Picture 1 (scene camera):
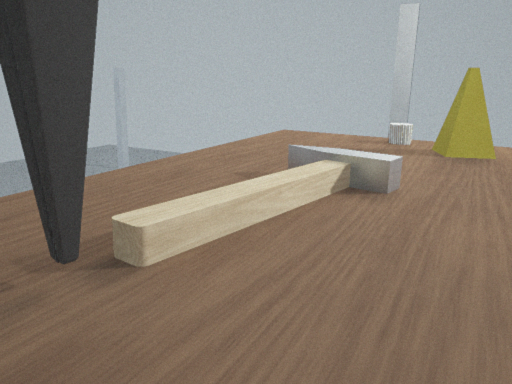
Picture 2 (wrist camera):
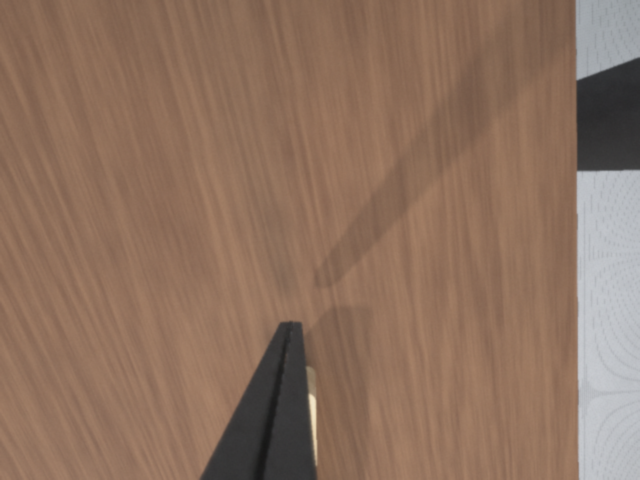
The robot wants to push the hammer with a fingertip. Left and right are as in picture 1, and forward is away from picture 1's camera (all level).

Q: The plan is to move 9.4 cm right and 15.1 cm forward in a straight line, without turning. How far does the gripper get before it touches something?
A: About 2.2 cm
